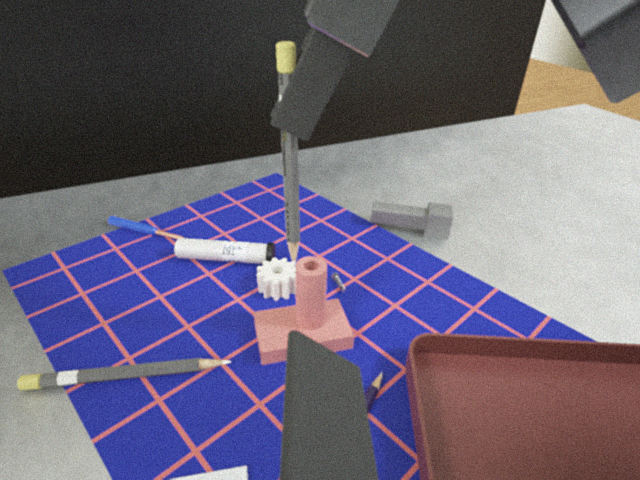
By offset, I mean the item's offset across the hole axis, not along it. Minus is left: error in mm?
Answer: -11.7 mm
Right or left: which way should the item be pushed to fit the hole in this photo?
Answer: It should be pushed to the right.
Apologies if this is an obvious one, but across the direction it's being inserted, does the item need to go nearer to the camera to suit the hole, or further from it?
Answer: further
